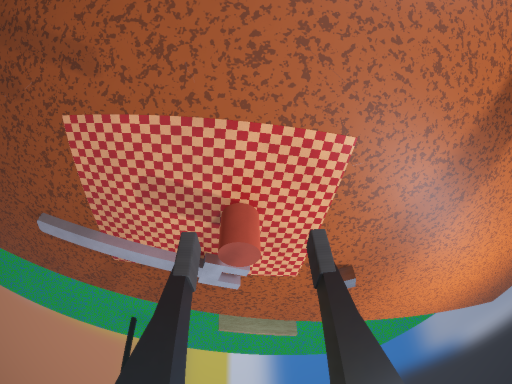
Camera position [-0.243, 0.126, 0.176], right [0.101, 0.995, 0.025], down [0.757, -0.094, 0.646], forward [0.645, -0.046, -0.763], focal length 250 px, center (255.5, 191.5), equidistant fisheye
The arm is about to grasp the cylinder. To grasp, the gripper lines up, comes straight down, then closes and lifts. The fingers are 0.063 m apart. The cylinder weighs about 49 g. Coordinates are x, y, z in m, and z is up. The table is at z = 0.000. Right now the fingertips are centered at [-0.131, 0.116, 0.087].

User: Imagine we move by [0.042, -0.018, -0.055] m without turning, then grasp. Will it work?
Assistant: No
